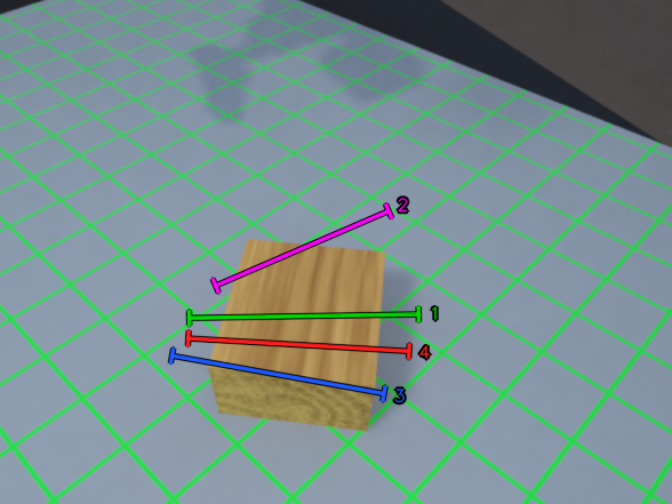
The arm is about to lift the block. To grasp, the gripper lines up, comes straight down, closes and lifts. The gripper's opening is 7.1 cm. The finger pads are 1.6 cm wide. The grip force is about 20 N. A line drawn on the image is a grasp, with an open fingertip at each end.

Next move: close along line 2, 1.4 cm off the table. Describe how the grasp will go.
It slips out as the fingers close.
